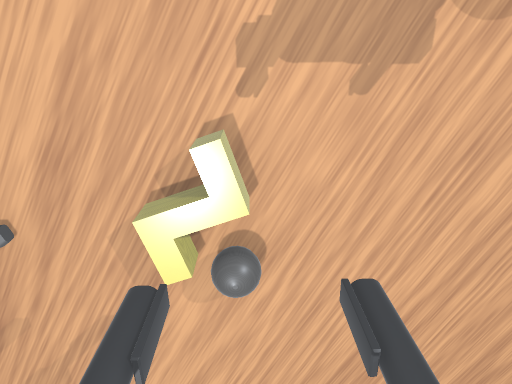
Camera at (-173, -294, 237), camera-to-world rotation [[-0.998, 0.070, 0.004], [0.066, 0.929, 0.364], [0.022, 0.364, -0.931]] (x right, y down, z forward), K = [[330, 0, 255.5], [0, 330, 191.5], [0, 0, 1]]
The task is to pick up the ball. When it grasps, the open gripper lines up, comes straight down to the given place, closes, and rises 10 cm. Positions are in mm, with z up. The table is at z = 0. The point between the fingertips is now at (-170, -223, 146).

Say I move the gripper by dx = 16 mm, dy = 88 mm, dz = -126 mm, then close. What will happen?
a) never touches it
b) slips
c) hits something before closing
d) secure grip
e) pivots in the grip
d

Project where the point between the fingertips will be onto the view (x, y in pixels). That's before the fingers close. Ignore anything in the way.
(239, 281)

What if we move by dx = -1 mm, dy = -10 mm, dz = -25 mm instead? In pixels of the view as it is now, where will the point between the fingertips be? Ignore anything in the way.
(253, 229)

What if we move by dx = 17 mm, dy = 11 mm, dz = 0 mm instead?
(207, 321)

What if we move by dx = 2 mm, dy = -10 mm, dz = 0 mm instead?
(247, 265)

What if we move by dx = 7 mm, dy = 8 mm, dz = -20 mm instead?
(238, 276)

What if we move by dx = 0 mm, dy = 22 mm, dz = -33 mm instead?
(256, 283)

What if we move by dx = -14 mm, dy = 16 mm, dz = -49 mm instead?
(283, 251)
